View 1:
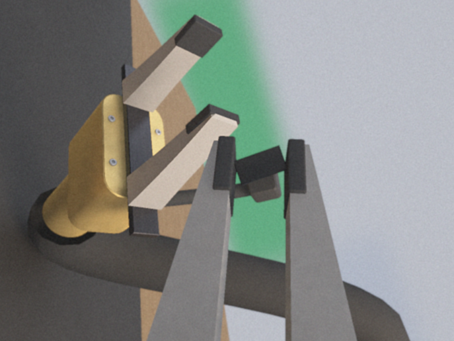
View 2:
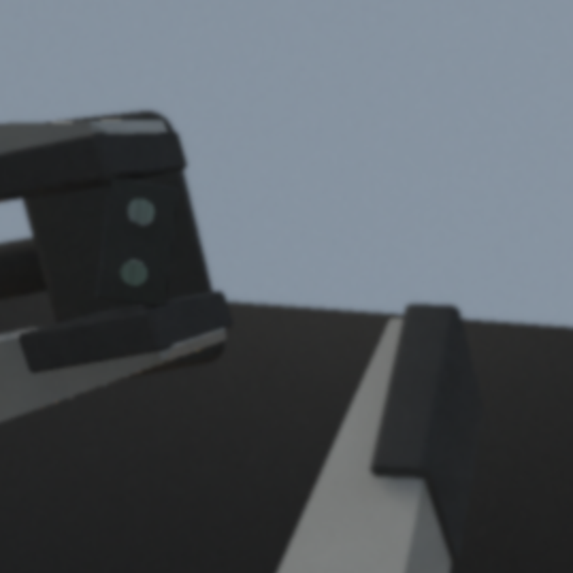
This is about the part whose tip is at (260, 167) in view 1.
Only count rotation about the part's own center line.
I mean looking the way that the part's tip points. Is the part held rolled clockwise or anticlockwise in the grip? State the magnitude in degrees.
Anticlockwise, 22 degrees
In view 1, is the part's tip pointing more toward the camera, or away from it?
Away
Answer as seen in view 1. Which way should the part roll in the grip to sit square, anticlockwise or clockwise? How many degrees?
Clockwise, 22 degrees
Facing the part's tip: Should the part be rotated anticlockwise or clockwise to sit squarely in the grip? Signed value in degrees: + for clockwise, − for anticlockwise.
-22
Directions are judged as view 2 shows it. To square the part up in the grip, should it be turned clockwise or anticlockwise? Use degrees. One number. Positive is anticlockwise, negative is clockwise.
22
